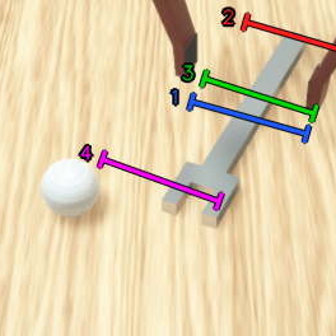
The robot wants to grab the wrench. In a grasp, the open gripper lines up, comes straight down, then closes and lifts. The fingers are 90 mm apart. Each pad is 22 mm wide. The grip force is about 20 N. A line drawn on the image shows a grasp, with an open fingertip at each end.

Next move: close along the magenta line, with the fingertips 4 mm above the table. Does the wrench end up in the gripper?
No
